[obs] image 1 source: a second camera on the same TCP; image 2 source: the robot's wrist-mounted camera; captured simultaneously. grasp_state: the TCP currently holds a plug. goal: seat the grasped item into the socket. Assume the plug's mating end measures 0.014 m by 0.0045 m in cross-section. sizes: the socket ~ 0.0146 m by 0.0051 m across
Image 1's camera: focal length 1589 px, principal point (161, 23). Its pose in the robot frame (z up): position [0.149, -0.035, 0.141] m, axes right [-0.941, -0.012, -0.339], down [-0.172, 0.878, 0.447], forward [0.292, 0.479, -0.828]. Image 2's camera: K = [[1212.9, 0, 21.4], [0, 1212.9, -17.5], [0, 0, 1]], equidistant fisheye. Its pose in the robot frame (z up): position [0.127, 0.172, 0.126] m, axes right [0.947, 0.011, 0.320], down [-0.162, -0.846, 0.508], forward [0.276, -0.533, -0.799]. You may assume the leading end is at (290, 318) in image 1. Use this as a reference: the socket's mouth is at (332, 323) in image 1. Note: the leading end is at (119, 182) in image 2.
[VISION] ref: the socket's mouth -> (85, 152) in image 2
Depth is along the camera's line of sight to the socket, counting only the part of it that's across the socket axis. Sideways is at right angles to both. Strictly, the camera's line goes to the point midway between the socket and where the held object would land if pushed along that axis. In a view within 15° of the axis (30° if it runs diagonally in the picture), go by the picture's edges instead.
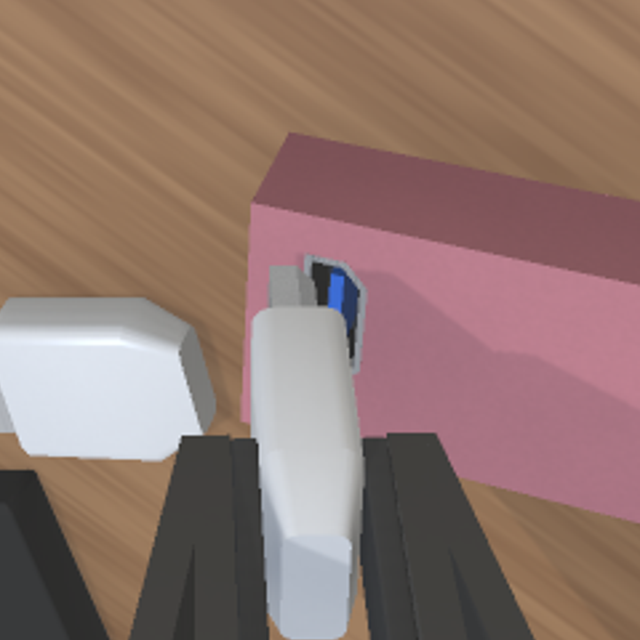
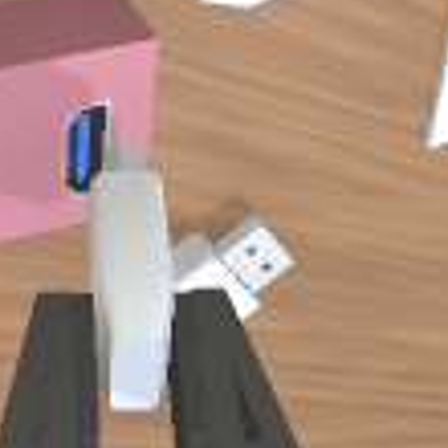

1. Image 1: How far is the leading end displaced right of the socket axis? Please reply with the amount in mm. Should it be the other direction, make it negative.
-4
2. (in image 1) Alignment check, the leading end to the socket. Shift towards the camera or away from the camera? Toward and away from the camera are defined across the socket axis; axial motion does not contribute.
Away
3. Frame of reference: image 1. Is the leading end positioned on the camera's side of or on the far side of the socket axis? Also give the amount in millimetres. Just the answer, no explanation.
Camera's side, 2 mm
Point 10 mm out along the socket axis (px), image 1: (306, 385)
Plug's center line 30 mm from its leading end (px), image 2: (134, 352)
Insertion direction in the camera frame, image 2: [-0.32, -0.51, 0.80]
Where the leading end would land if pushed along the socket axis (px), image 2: (108, 162)
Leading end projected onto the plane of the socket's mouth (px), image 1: (301, 294)
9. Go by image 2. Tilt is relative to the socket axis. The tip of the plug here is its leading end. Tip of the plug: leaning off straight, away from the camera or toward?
Away
